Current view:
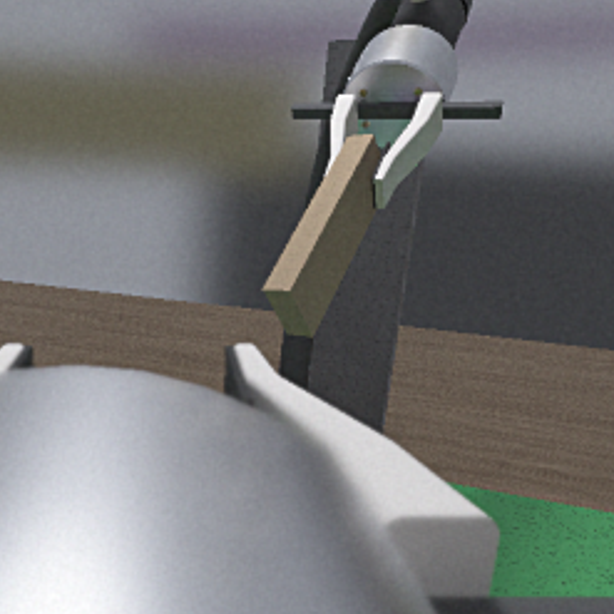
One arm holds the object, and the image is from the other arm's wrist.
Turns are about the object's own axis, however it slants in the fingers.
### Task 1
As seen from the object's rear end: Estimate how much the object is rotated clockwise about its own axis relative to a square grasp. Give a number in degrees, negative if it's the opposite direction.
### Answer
11

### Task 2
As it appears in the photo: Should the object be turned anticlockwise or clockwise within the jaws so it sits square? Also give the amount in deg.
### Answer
Clockwise, 11°
